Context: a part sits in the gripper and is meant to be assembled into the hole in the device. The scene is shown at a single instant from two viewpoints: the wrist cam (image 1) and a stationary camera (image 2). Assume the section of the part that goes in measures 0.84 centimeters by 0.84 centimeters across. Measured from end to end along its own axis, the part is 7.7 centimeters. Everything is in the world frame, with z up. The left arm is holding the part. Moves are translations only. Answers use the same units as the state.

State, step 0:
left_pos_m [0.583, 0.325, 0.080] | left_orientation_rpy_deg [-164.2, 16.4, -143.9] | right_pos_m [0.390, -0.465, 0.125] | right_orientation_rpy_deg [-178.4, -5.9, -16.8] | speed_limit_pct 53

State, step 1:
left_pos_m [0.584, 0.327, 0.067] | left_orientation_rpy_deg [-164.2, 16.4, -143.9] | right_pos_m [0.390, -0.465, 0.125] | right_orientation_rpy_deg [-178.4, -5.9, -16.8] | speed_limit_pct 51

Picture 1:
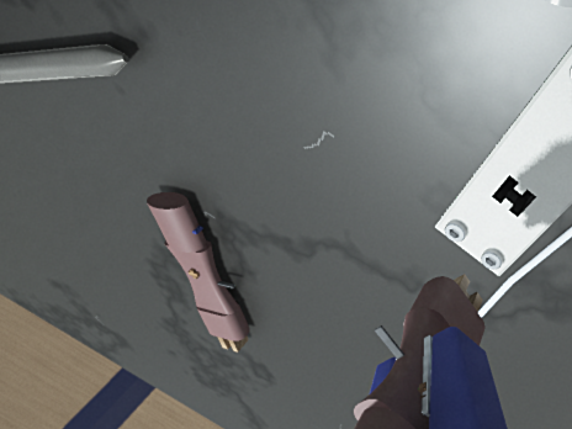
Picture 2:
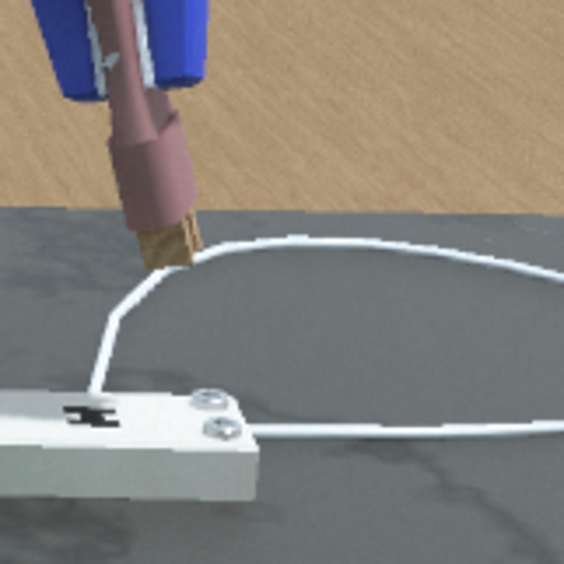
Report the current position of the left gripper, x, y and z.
[0.584, 0.327, 0.067]
